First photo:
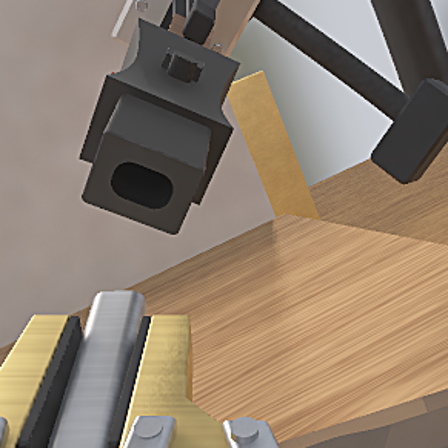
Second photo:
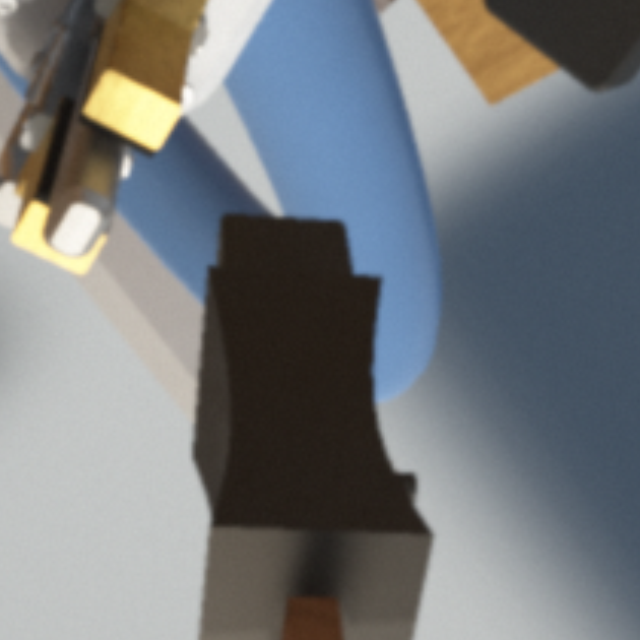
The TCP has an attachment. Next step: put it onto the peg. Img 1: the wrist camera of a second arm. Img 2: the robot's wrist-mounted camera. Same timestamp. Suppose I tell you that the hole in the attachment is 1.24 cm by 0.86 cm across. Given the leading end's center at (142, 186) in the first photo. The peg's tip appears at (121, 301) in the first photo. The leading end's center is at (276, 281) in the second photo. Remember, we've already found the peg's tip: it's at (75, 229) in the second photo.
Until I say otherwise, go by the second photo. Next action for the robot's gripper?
Swing the attachment's back end 3° to the left, pivoting on its leading end. Turn it 25° clockwise, as seen from its back end. Move the attachment 28.0 mm to the left and 3.8 mm toward the viewer. Then slide it straight on.
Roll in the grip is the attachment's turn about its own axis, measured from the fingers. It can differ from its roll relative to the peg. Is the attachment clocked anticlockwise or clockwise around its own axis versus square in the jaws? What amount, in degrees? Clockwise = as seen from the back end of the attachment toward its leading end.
Clockwise, 6°
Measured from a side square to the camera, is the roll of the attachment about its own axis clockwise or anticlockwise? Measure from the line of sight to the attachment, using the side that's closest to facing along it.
Clockwise
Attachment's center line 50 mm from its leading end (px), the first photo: (170, 97)
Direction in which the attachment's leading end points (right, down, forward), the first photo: [0.01, 0.57, -0.82]
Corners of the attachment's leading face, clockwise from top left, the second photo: (220, 211), (347, 219), (329, 346), (209, 340)
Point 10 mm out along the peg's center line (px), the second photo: (66, 269)
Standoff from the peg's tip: 1.0 mm
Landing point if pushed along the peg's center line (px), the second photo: (276, 276)
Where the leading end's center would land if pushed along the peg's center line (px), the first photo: (141, 188)
